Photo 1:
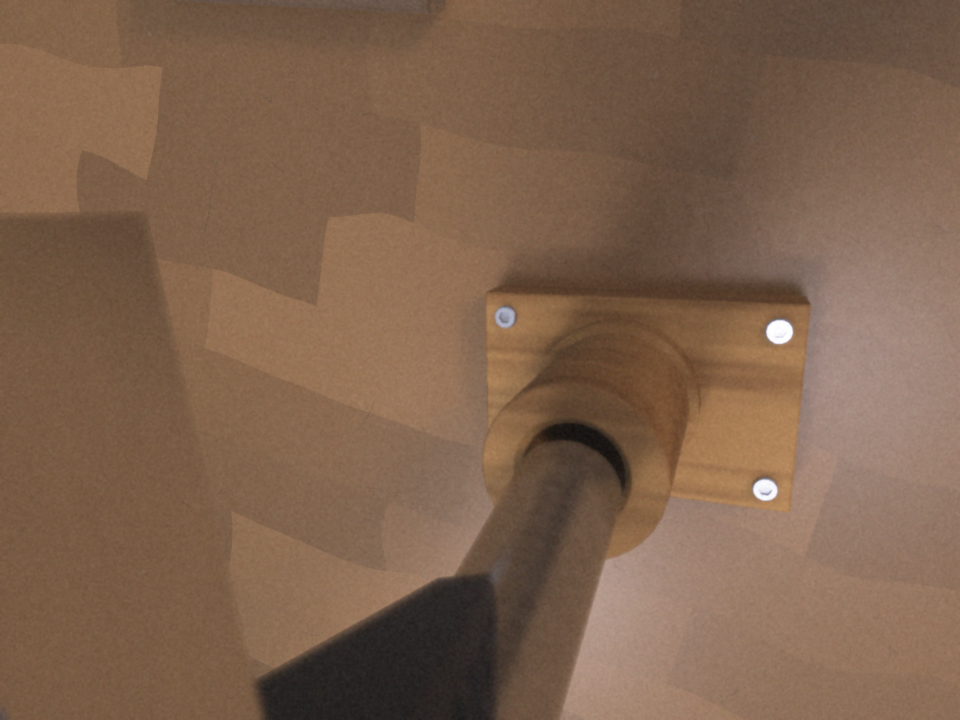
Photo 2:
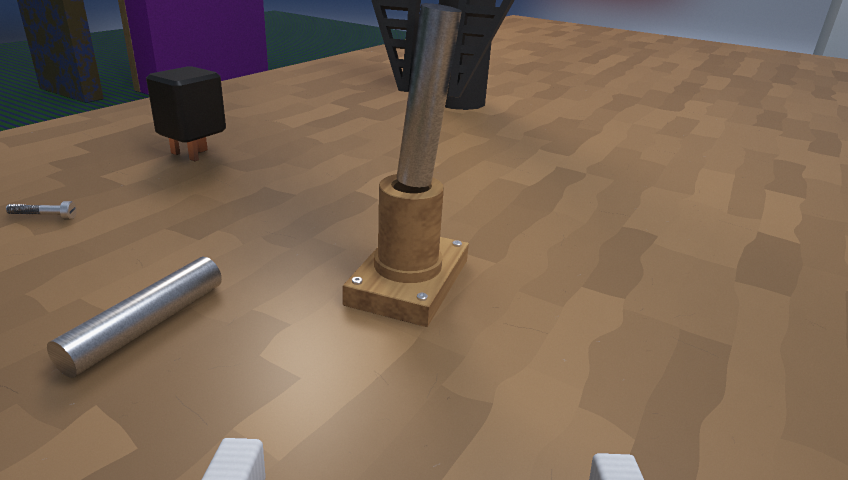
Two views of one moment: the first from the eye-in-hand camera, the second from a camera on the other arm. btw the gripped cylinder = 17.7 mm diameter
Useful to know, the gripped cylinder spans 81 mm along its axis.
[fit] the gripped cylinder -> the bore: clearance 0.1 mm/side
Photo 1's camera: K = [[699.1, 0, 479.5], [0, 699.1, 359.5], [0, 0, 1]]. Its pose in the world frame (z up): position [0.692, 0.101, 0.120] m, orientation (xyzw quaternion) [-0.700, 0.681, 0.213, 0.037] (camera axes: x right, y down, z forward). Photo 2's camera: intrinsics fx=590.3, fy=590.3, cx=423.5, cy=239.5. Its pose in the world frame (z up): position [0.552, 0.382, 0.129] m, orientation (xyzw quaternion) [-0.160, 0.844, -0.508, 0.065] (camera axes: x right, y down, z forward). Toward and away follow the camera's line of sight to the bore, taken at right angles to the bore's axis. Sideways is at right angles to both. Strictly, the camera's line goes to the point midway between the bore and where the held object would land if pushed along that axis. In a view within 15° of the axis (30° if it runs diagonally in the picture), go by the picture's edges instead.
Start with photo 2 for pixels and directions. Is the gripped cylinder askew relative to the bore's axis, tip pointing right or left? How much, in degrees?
6 degrees left

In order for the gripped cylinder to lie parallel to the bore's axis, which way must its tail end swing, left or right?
Left

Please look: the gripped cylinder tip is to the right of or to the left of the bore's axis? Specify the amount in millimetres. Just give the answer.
1.1 mm right

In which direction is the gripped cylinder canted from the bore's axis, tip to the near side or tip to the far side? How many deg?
1 degree to the far side

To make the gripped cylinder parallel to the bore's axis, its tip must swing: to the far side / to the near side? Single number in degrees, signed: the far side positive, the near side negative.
-1
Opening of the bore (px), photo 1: (571, 475)
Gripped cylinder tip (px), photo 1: (567, 489)
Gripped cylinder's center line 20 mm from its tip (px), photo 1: (537, 560)
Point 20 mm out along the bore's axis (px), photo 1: (538, 529)
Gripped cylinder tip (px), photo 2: (414, 179)
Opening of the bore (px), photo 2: (411, 185)
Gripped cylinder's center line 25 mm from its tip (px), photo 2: (421, 131)
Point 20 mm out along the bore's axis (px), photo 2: (413, 146)
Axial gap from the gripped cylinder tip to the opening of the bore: 3.1 mm
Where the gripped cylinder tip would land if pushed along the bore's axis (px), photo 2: (413, 185)
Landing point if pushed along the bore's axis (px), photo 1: (572, 481)
